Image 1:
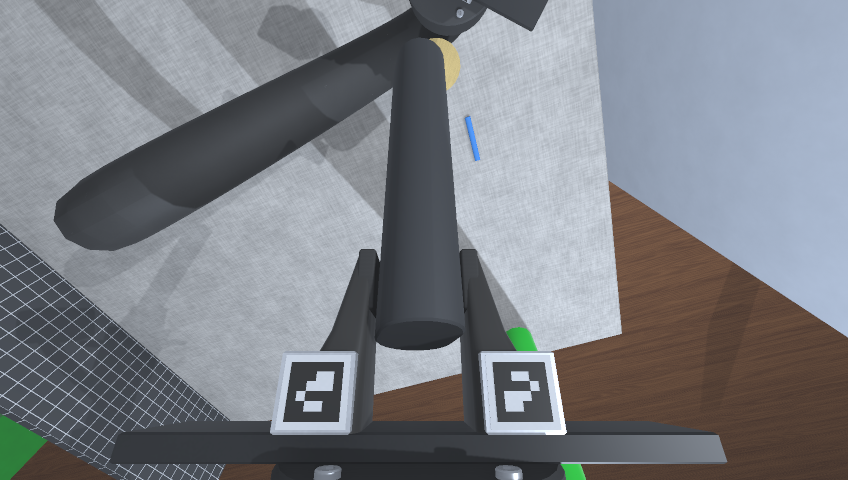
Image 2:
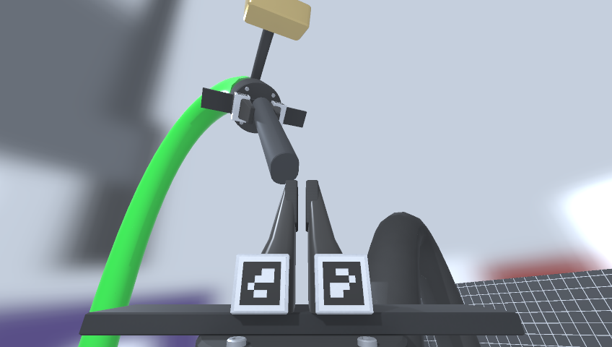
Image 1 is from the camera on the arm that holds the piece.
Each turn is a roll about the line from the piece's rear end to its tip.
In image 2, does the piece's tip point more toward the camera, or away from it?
toward

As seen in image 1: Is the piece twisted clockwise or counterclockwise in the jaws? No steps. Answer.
clockwise
